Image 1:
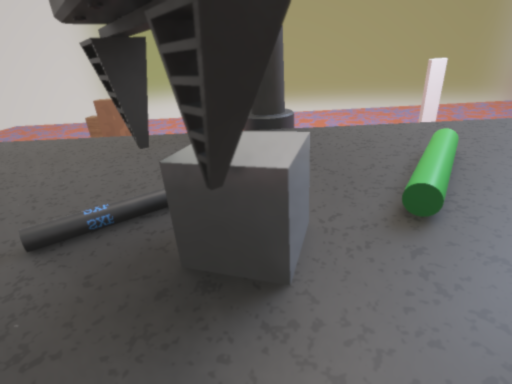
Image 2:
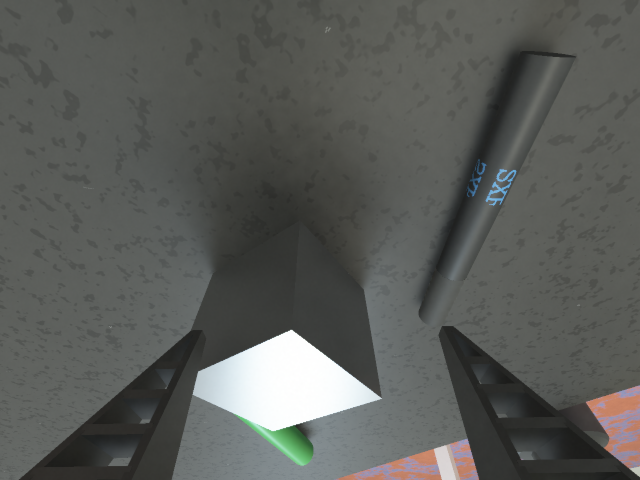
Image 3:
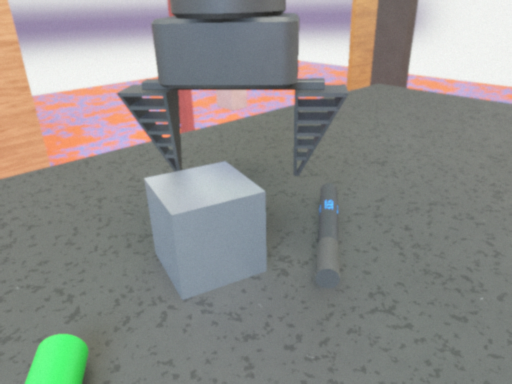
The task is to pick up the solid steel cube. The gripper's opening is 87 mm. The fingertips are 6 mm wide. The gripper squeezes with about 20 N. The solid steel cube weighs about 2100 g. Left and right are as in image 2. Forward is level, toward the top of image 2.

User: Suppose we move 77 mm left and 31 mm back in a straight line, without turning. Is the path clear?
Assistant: No.
